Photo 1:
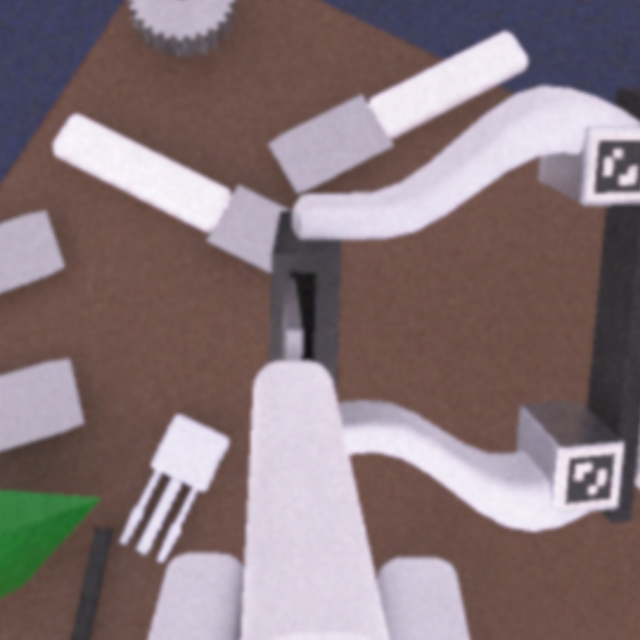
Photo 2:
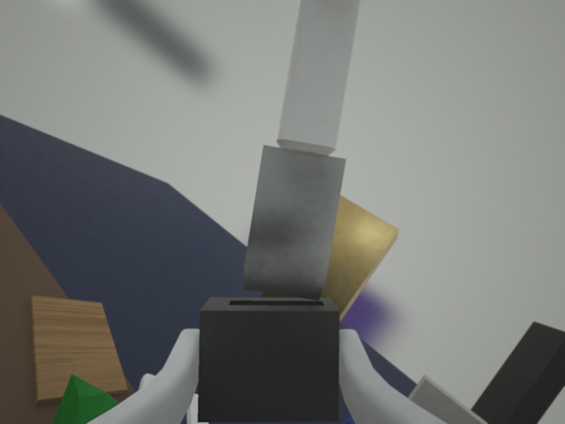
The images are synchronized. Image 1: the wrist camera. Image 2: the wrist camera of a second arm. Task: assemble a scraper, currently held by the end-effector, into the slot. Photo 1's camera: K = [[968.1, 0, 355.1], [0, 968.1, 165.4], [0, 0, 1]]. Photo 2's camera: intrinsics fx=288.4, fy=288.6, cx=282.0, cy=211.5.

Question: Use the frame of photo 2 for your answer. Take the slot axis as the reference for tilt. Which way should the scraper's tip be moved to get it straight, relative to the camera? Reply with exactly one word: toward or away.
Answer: toward

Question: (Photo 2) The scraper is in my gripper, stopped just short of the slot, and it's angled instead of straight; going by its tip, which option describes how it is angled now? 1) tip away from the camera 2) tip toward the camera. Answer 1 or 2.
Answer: 1

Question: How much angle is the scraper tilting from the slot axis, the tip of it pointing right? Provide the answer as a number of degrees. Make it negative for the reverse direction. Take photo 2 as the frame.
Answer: -8.2

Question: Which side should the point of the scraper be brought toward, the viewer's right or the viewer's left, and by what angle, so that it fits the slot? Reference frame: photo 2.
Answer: The viewer's right, 8.2°

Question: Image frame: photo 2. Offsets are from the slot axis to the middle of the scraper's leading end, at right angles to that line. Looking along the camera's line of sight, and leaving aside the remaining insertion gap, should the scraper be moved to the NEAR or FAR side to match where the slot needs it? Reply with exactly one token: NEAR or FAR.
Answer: NEAR

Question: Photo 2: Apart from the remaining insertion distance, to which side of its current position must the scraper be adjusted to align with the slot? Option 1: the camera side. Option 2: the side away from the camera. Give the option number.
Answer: 1

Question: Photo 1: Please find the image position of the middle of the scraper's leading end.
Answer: (286, 340)

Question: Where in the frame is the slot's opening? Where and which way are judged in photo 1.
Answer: (301, 344)

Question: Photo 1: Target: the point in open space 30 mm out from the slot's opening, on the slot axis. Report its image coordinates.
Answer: (295, 411)

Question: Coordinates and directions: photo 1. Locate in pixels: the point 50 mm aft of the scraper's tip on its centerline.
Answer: (292, 424)

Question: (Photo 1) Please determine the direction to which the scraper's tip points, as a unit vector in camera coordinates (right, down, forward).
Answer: [-0.09, -0.07, 0.99]

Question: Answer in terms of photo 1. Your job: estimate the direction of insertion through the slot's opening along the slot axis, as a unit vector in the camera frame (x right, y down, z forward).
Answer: [-0.02, -0.21, 0.98]

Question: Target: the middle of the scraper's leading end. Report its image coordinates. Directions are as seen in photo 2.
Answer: (281, 294)

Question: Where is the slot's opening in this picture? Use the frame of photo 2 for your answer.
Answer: (276, 303)

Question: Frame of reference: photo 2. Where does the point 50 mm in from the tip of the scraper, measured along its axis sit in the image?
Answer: (305, 148)

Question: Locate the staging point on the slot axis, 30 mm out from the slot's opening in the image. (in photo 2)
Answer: (278, 212)

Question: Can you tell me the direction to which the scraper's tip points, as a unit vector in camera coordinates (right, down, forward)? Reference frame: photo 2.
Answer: [-0.16, 0.99, 0.04]

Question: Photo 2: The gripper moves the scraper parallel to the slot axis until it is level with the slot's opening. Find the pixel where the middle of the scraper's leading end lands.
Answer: (281, 300)

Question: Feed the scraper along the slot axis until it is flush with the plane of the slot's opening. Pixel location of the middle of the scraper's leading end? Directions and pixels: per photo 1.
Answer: (287, 336)

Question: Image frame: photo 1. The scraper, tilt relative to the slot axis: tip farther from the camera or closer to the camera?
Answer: farther

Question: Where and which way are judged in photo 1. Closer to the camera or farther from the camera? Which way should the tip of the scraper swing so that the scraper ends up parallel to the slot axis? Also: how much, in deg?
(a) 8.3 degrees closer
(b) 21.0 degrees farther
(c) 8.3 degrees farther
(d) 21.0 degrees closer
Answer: a
